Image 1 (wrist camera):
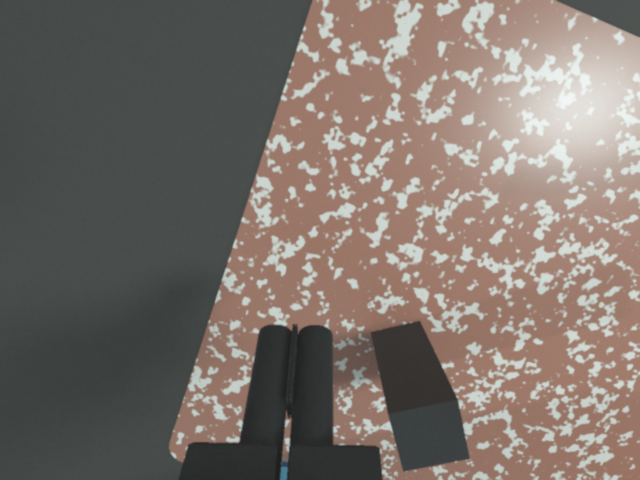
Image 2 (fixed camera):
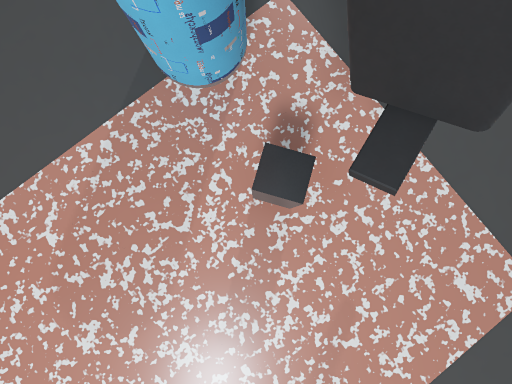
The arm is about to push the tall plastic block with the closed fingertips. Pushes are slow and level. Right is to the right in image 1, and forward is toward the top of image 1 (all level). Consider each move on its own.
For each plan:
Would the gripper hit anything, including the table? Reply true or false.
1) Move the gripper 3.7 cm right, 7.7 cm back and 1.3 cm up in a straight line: false
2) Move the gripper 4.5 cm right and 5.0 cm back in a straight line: false
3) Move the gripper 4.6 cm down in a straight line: false
